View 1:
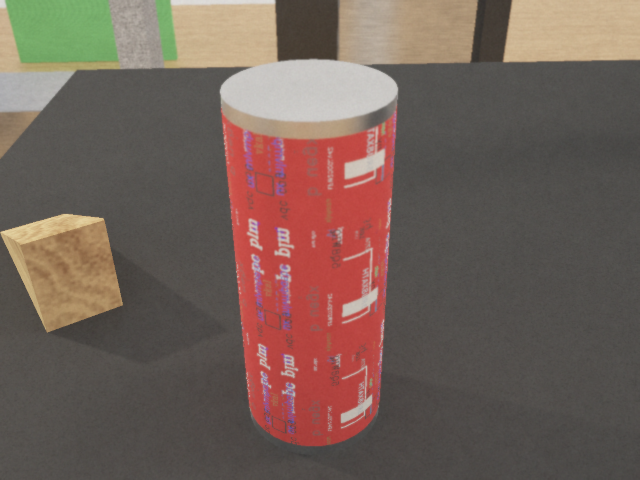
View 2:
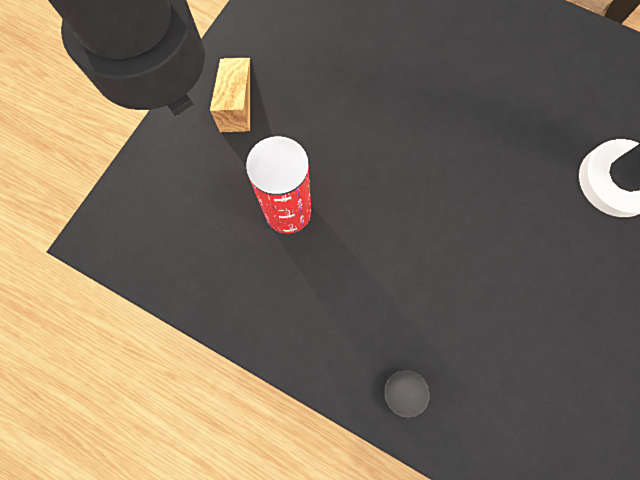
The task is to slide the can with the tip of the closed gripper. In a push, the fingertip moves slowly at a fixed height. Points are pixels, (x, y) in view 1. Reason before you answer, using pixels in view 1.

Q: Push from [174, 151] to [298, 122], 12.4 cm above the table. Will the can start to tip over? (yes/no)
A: Center of mass: [312, 269]
The push is 12.4 cm up, and the edge of the base is 2.6 cm past the center of mass.
Tipping takes table friction over about 0.2, and most tables have more.
Answer: yes
